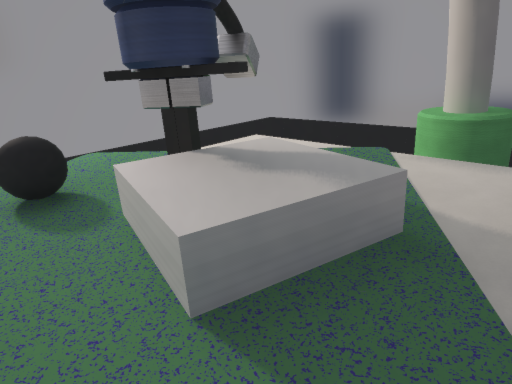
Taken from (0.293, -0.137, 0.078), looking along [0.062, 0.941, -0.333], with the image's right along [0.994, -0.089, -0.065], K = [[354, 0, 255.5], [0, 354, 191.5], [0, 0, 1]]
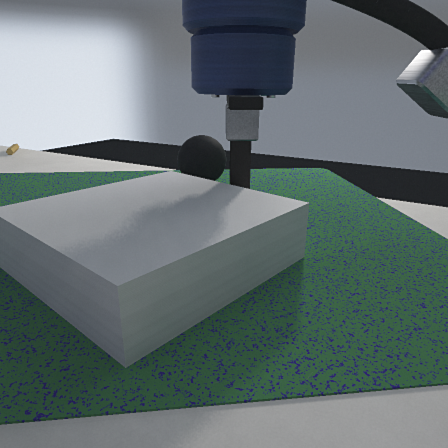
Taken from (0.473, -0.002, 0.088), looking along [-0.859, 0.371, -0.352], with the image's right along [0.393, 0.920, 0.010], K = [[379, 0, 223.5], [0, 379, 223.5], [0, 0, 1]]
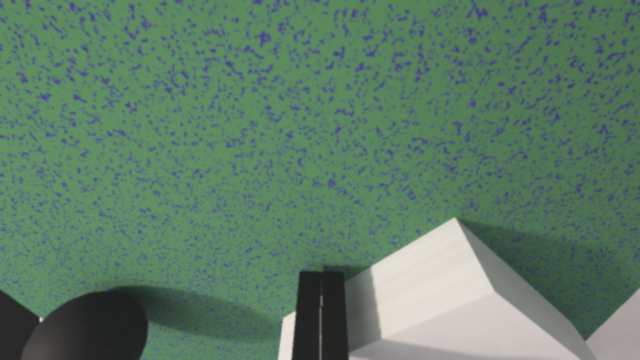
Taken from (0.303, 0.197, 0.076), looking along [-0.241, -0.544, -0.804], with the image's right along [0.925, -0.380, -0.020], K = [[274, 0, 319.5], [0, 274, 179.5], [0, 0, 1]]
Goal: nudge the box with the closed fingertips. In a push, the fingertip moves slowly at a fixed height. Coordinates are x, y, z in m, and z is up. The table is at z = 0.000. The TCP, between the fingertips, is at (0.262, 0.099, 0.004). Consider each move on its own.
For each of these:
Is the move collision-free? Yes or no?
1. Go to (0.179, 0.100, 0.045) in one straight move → Yes
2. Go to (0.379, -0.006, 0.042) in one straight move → No
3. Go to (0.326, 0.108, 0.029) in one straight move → No
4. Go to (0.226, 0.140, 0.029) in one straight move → Yes
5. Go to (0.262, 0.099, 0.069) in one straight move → Yes
